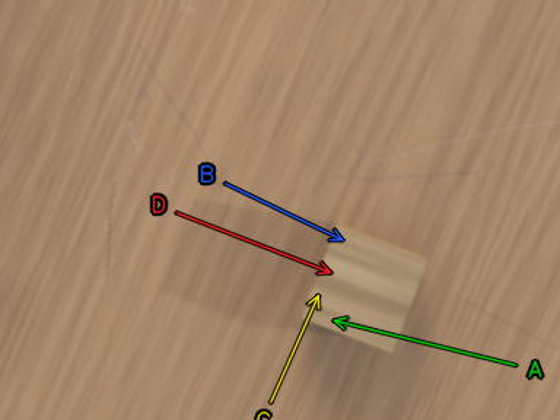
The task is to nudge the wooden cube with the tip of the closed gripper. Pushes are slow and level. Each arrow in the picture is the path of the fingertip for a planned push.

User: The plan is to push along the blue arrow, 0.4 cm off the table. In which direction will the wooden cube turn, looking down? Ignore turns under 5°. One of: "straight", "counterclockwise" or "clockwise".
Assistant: clockwise
